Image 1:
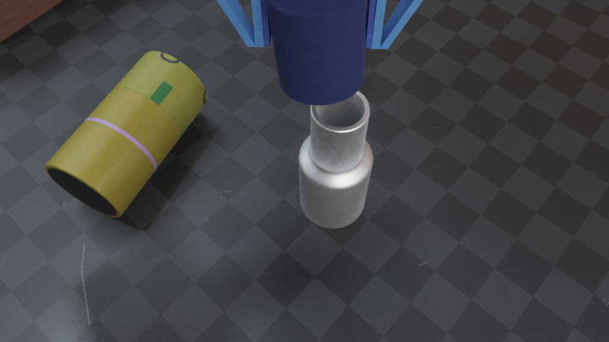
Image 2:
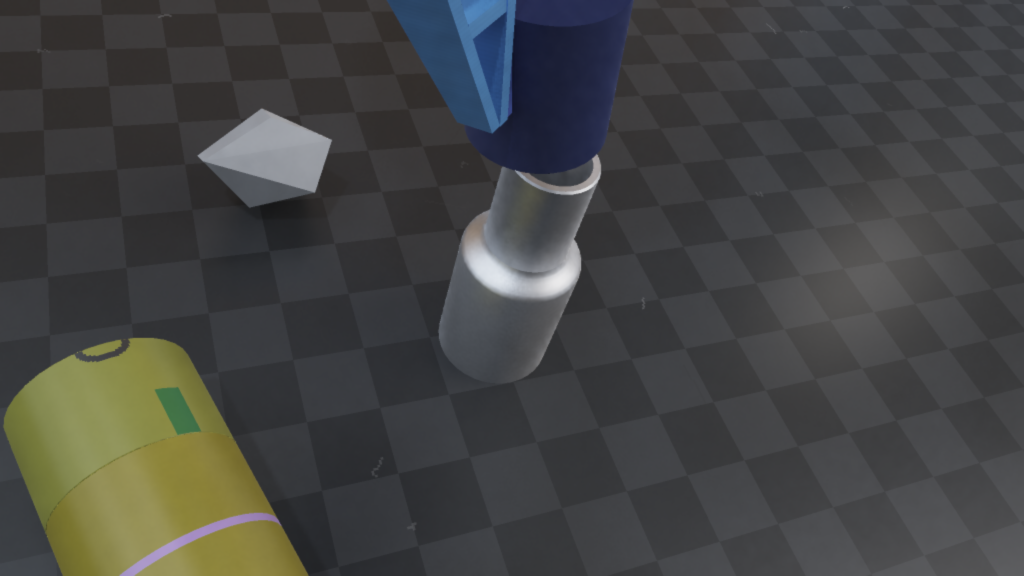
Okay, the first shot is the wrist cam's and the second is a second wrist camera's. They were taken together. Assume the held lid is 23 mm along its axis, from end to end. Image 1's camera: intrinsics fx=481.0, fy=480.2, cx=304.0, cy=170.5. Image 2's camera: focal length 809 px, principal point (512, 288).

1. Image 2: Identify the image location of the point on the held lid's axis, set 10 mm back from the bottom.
(542, 65)
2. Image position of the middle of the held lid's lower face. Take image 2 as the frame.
(535, 125)
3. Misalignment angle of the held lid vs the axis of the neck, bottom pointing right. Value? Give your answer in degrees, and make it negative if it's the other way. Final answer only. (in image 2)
8.6
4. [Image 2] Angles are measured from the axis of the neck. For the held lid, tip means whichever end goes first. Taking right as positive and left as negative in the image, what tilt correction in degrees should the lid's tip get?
-8.6°
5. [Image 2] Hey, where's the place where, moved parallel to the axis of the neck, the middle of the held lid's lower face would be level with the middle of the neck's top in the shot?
(523, 164)
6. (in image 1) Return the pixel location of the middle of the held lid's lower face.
(321, 76)
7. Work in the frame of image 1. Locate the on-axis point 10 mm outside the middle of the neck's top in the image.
(342, 79)
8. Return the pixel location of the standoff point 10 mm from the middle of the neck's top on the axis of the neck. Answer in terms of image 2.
(573, 105)
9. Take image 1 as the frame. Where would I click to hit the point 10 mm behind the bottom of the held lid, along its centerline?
(319, 40)
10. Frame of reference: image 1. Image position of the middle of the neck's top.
(340, 107)
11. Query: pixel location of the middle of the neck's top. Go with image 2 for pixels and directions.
(555, 157)
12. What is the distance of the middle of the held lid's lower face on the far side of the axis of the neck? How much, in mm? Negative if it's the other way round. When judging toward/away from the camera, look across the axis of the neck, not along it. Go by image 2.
-3.7
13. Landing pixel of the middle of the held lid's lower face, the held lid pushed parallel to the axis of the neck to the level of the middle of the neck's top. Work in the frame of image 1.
(320, 97)
